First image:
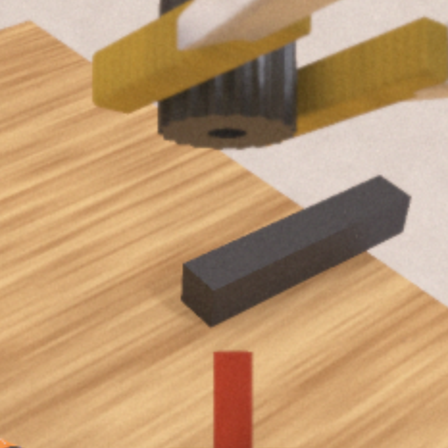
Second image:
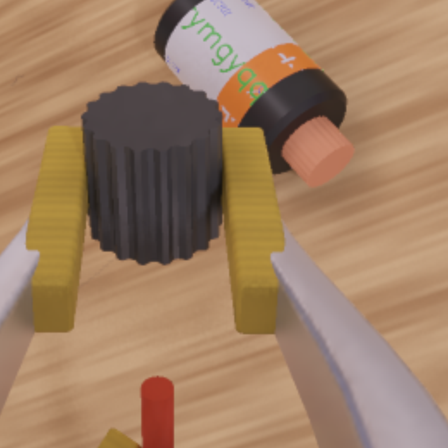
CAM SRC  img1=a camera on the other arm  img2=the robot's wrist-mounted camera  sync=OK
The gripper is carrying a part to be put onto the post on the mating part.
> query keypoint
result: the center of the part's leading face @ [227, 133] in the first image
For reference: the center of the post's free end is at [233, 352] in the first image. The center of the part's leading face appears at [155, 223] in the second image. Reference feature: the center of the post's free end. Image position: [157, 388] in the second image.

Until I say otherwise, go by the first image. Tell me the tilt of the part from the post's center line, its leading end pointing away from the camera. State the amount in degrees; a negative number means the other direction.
+1
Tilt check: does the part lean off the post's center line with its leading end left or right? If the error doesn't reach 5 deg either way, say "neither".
neither
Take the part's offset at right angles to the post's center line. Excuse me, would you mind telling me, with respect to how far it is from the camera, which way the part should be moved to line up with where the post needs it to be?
Nearer the camera
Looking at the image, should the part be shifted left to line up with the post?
No
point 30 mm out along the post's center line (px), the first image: [233, 129]
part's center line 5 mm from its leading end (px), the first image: [227, 96]
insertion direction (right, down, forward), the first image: [0.00, 1.00, -0.06]
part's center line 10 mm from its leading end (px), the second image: [153, 162]
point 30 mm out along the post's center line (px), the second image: [155, 226]
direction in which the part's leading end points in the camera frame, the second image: [0.03, 0.89, 0.45]
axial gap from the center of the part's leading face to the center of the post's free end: 29.7 mm
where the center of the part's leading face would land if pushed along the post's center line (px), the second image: [157, 382]
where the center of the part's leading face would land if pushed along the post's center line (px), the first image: [227, 352]
